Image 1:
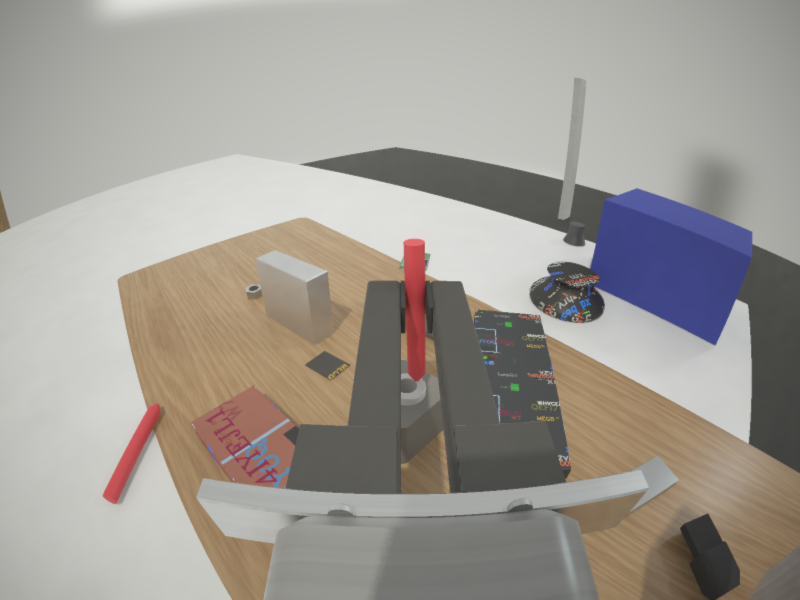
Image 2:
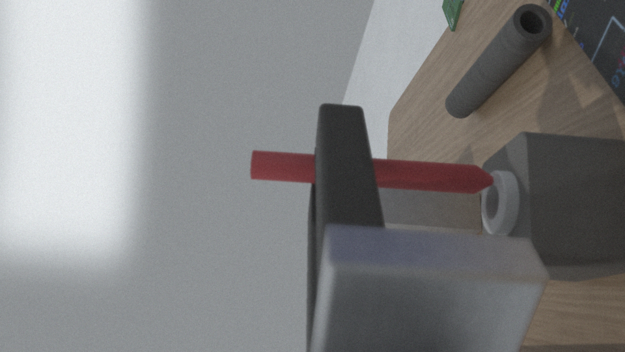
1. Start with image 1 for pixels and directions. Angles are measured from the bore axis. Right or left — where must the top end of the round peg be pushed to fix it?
It must be pushed to the right.
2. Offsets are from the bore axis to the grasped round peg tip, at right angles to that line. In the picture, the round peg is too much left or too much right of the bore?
Too much right
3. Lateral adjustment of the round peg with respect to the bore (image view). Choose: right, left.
Left
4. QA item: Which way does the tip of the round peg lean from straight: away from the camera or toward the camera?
The tip leans 2° toward the camera.
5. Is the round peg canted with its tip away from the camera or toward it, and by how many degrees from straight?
Tip toward the camera, 2°
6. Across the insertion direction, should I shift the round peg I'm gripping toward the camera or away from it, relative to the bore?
I should shift it toward the camera.
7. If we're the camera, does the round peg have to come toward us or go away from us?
toward us
